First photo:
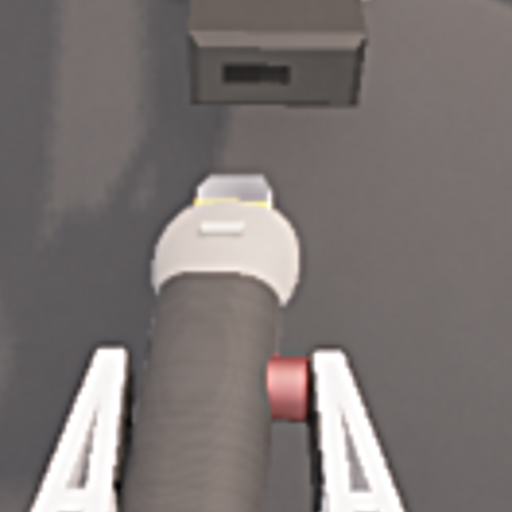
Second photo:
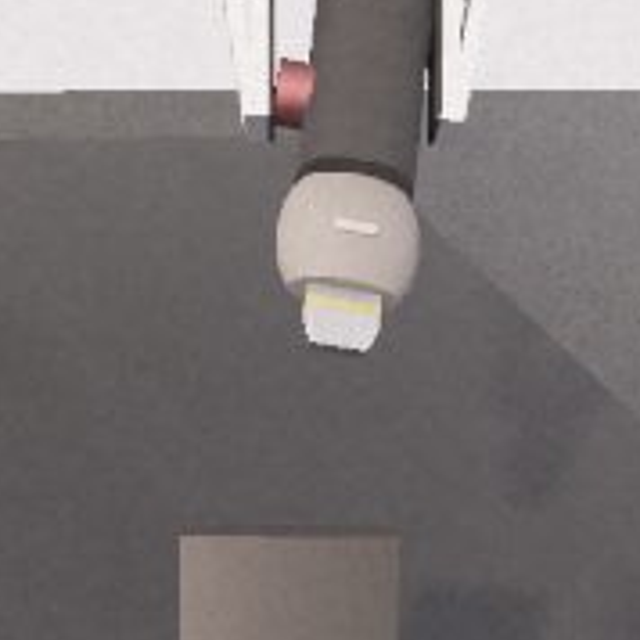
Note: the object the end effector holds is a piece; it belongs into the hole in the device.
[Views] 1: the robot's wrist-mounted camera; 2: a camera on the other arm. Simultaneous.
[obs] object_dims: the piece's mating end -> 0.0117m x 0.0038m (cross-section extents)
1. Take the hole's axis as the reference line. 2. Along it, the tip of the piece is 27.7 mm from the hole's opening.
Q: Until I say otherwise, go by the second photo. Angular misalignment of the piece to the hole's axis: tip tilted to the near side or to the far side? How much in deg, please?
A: Near side, 8 deg

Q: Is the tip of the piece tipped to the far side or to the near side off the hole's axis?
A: Near side
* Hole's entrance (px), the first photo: (255, 74)
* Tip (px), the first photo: (237, 182)
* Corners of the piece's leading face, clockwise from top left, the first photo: (209, 176), (262, 176), (264, 188), (211, 188)
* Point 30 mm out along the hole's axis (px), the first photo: (259, 179)
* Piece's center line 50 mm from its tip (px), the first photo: (199, 453)
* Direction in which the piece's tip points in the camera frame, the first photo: [0.09, -0.80, 0.60]
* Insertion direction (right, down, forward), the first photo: [-0.01, -0.72, 0.70]
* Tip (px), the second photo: (337, 350)
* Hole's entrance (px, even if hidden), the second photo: (313, 528)
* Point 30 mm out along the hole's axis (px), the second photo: (314, 329)
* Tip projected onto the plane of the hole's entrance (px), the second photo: (335, 530)
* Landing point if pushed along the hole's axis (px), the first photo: (236, 86)
